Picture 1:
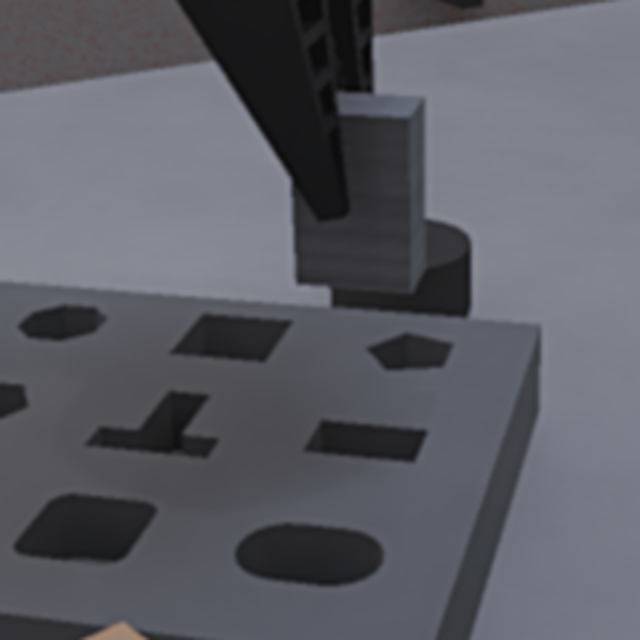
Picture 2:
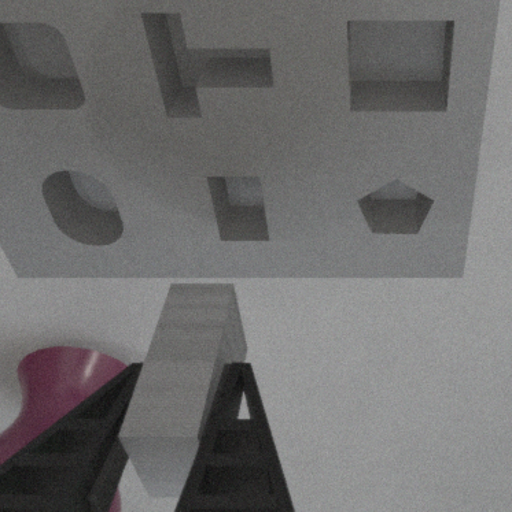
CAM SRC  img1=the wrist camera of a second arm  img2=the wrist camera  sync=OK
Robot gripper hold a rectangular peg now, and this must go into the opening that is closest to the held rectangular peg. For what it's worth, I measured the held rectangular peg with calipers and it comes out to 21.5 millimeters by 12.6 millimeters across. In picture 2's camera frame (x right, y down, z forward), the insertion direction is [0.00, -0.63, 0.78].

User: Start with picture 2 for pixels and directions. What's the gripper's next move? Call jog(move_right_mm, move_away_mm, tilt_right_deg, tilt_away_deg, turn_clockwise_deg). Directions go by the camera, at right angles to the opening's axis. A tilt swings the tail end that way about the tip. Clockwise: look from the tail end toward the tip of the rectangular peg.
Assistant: jog(0.0, 0.1, 0, 0, 0)
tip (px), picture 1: (361, 275)
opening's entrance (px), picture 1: (366, 440)
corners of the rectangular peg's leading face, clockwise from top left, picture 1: (314, 258), (426, 267), (411, 293), (295, 284)
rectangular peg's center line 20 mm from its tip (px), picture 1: (358, 172)
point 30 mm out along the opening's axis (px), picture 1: (362, 299)
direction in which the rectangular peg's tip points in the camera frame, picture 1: [0.01, 0.90, 0.43]
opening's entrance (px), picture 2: (239, 210)
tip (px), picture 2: (211, 317)
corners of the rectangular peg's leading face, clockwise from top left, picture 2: (171, 283), (233, 283), (247, 348), (191, 348)
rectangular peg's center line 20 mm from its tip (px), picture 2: (189, 402)
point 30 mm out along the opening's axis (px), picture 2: (215, 300)
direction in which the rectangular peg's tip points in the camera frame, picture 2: [0.00, -0.63, 0.78]
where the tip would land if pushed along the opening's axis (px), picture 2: (239, 209)
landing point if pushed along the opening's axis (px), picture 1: (366, 440)
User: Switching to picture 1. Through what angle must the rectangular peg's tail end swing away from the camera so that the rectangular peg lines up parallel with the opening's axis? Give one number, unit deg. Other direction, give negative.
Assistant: 0
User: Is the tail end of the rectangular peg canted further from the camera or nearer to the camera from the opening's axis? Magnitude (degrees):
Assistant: 0°
